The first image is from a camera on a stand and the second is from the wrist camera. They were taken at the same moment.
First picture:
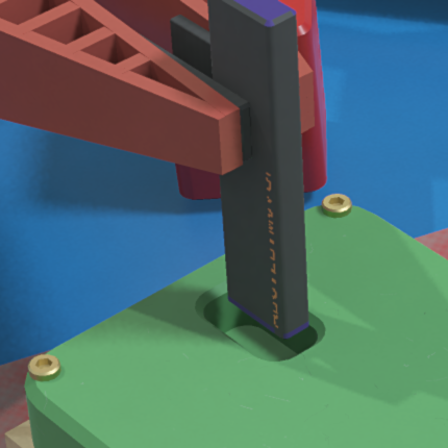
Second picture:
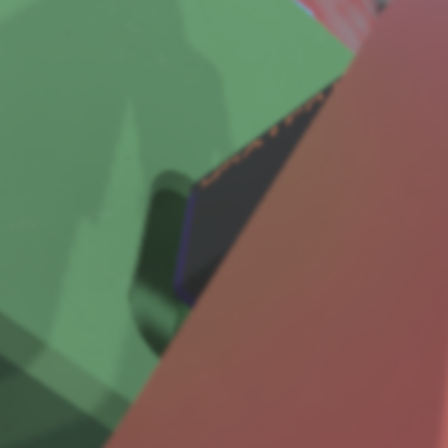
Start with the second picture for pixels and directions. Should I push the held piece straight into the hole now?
Yes. It's lined up and straight, so push it straight in.
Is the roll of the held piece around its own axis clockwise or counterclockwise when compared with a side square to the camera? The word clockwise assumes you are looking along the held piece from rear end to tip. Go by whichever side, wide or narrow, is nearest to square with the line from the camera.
counterclockwise
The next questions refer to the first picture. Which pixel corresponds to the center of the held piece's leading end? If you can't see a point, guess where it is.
(268, 314)
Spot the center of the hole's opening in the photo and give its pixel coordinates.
(259, 318)
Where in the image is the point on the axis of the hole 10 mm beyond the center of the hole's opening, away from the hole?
(257, 270)
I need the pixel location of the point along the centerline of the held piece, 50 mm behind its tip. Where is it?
(254, 62)
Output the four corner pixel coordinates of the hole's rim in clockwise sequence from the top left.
(193, 304), (246, 275), (327, 331), (274, 362)
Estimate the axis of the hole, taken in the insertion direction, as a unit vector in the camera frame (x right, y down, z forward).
[0.05, 0.75, 0.65]
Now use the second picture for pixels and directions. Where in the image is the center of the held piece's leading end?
(200, 254)
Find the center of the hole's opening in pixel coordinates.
(196, 275)
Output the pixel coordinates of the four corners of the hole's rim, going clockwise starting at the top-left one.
(166, 167), (248, 232), (230, 397), (133, 327)
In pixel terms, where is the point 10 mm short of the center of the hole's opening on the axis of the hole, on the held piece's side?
(272, 221)
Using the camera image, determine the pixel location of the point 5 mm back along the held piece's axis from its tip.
(237, 227)
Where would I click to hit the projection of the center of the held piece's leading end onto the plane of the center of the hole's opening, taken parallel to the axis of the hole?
(191, 260)
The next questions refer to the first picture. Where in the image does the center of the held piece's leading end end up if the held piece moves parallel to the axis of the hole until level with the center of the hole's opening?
(268, 319)
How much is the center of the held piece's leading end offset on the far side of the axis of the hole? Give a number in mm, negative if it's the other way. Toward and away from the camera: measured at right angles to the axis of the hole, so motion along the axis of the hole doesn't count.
-0.6
